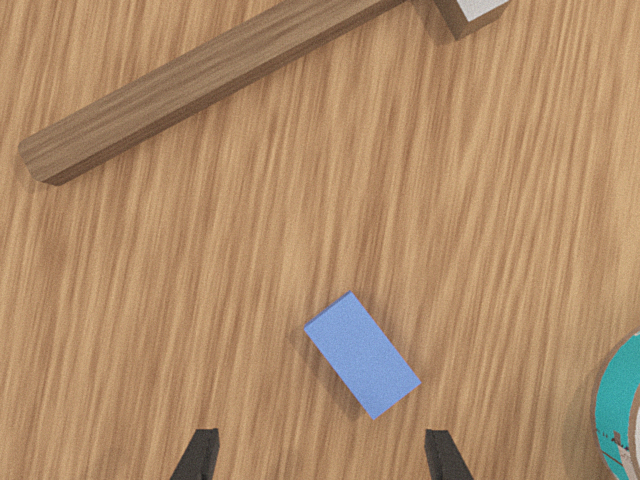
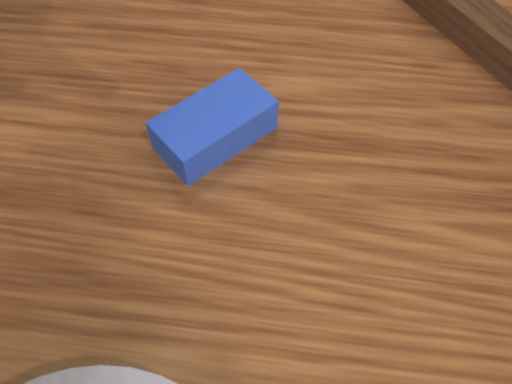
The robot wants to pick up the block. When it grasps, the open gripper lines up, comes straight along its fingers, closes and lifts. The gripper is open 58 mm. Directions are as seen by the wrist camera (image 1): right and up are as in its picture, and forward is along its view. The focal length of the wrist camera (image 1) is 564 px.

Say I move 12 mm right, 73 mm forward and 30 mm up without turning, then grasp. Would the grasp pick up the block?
No.
